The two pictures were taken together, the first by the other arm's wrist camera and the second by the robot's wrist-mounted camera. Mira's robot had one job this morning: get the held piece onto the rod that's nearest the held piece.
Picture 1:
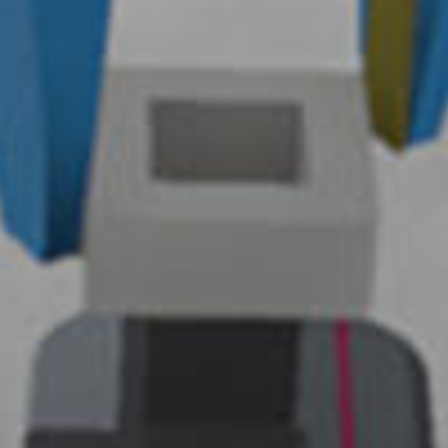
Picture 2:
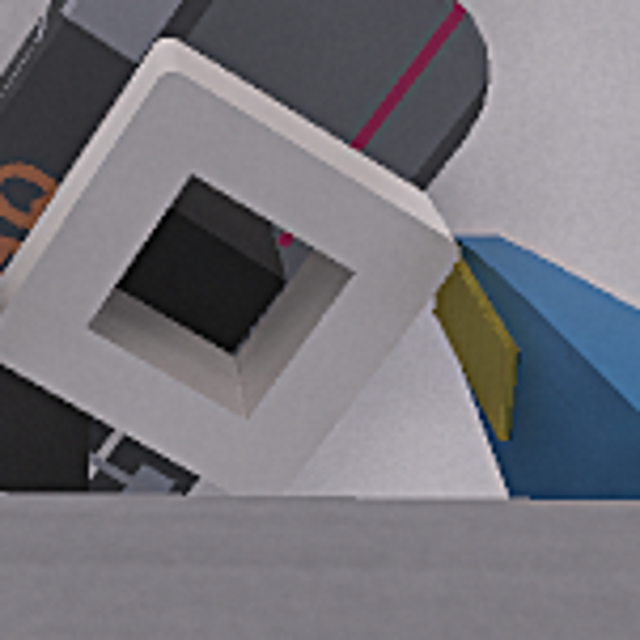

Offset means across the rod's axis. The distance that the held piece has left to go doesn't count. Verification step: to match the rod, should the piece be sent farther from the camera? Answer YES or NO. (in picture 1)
NO

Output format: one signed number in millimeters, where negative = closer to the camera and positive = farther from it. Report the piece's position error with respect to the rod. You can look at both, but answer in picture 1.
6

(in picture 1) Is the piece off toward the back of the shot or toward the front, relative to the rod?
Toward the back

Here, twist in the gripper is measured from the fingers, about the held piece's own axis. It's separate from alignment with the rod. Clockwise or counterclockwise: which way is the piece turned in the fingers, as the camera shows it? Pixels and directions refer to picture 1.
clockwise

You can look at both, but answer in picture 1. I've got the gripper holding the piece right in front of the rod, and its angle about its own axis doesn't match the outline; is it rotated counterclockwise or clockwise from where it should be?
It's rotated 1.8° counterclockwise from where it should be.
